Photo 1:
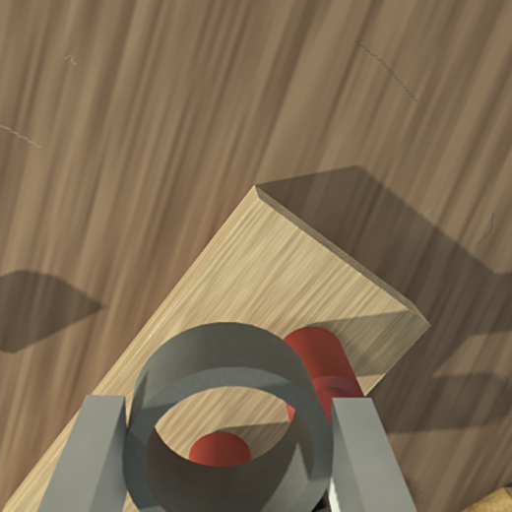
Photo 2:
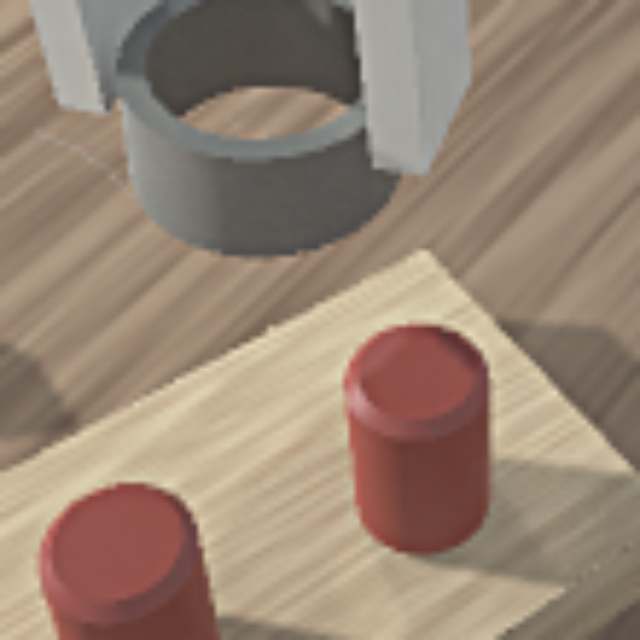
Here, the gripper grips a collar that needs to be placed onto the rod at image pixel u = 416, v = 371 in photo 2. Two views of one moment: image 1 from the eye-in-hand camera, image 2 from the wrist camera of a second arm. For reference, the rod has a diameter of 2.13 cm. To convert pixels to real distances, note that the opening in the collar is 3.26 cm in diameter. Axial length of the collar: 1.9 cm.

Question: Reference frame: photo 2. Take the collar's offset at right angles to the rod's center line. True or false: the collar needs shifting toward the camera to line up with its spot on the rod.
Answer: True
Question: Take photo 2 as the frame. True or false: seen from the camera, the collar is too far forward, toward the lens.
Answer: False
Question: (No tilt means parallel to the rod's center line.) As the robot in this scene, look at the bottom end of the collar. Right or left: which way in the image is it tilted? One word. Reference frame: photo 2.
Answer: left
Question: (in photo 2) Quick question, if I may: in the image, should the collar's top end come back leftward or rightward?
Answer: It should come back 3° leftward.
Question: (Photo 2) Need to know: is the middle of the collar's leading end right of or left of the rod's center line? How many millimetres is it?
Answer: 18.8 mm left
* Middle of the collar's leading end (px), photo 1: (223, 404)
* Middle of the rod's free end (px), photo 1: (329, 415)
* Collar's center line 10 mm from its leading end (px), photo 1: (226, 432)
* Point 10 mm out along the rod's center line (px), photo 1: (337, 439)
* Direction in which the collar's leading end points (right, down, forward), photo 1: [-0.07, -0.27, 0.96]
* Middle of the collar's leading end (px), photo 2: (268, 158)
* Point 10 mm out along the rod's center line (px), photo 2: (414, 326)
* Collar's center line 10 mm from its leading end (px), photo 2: (264, 108)
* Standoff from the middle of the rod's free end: 19.3 mm
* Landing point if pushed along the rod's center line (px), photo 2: (279, 247)
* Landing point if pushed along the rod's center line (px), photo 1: (222, 360)
